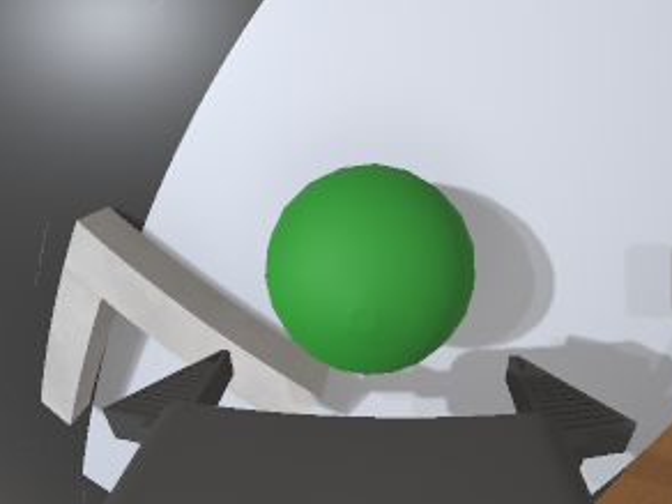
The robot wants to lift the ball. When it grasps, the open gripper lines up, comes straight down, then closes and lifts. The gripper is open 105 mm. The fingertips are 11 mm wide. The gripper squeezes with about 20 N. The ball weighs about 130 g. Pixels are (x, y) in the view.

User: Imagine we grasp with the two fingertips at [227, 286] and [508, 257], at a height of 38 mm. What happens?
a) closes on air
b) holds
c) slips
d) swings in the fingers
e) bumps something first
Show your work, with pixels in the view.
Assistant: Way in: clear.
The fingers overlap it by 35 mm from their tips.
Width at the pads: 73 mm
Once gripped, the pads press on it about 5° from head-on.
Weight: about 130 g
Center of mass: [370, 268], 2 mm horizontally from the middle of where it's gripped
The pads can hold that.
Answer: b
